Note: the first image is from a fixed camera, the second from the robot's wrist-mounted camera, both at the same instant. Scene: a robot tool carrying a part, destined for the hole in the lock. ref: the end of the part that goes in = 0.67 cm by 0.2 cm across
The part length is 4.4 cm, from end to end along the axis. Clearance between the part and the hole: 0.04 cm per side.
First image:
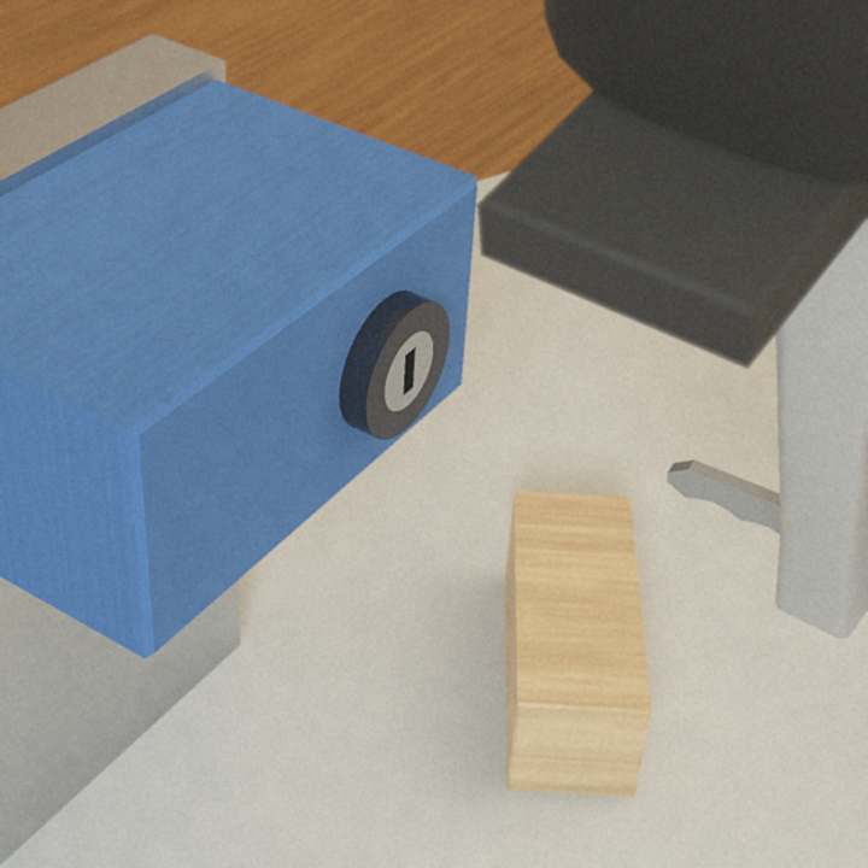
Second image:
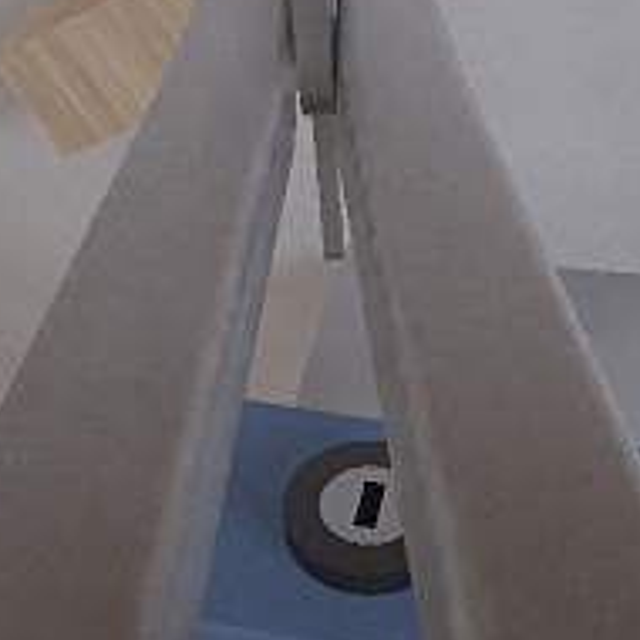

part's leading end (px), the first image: (670, 472)
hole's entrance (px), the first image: (409, 371)
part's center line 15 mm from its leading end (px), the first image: (769, 512)
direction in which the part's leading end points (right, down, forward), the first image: [-0.86, -0.36, 0.38]
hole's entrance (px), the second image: (369, 504)
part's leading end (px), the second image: (335, 253)
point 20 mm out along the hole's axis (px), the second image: (369, 402)
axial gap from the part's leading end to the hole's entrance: 42 mm
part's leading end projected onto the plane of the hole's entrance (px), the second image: (341, 494)
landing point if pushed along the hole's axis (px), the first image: (423, 364)
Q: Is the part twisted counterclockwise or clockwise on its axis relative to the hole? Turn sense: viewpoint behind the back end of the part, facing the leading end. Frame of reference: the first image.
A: counterclockwise
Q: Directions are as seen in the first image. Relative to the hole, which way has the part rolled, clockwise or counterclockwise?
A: counterclockwise
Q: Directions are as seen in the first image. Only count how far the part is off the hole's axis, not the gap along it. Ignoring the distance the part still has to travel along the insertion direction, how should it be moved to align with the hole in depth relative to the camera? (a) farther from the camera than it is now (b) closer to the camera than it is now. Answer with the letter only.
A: b
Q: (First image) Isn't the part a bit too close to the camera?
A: No
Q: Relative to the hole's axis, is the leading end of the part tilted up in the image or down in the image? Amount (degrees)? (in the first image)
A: down, 2 degrees
